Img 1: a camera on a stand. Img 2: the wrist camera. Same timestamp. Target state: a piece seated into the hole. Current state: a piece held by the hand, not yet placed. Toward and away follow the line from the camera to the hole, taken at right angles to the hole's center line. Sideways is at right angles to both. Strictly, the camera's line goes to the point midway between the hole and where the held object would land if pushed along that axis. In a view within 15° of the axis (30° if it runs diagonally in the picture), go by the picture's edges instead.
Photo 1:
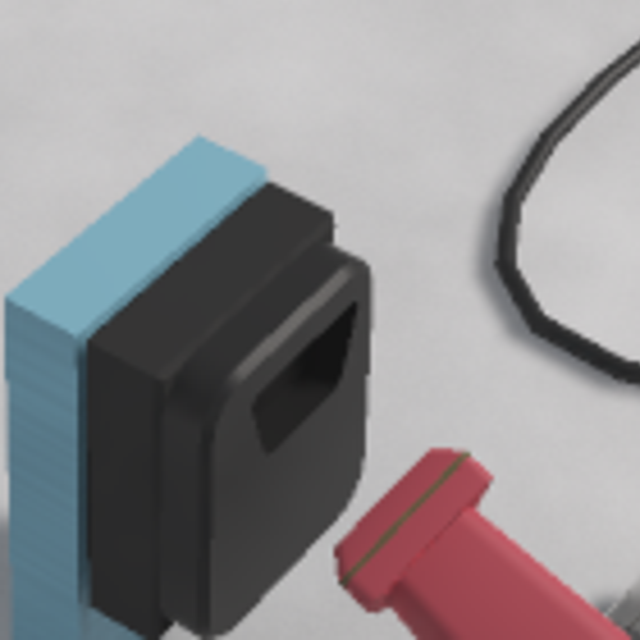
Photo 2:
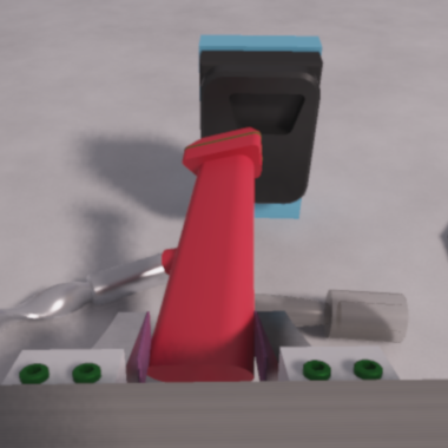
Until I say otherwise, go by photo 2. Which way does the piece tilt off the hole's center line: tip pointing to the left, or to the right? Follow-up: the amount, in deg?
5° right
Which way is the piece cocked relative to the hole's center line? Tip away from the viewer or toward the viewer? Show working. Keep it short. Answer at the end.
If it were straight, the piece would be seen about 27° from end-on
It's seen about 47° from end-on
Its rear end leans 47 - 27 = 20° away from the viewer, so its tip points toward the viewer
Answer: Toward
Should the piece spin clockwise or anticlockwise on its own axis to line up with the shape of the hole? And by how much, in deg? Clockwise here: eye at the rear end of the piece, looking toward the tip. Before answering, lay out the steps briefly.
Across its tip, its midline runs from [202, 151] to [257, 139]
Matched to the hole, that would run from [199, 143] to [258, 147]
So it's rolled about 22° anticlockwise
Answer: 22° clockwise
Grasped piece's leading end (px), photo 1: [381, 506]
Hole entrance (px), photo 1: [305, 384]
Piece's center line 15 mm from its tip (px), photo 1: [460, 585]
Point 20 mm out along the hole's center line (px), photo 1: [421, 445]
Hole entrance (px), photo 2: [265, 114]
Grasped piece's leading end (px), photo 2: [229, 145]
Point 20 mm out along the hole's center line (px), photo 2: [267, 141]
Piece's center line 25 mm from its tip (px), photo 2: [220, 210]
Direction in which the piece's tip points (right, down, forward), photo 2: [0.12, -0.88, 0.47]
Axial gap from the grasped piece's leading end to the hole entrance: 21.6 mm
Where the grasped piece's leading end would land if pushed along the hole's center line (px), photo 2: [230, 115]
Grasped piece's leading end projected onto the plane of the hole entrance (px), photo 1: [253, 437]
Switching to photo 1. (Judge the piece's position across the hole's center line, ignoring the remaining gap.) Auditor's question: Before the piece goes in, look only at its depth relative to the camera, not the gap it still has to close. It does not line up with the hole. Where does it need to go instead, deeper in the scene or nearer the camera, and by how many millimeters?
Deeper in the scene, 7.1 mm
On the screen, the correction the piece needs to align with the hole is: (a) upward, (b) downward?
(a) upward
